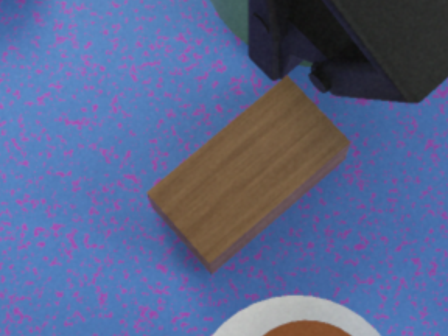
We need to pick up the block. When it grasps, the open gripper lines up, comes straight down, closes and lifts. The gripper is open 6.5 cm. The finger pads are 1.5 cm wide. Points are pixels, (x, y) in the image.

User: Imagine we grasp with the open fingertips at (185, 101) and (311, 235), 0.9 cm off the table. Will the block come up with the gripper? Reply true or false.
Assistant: true
